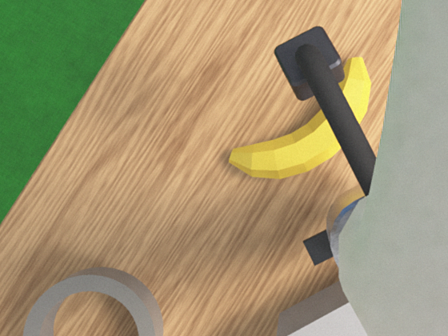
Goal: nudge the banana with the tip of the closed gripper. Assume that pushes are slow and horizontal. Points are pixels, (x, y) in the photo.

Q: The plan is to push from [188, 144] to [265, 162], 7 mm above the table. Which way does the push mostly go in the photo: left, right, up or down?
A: right

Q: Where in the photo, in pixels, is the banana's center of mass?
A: [313, 132]

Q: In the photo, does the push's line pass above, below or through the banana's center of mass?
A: Below it

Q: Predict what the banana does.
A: It slides, and turns counterclockwise by about 15° (seen from above).
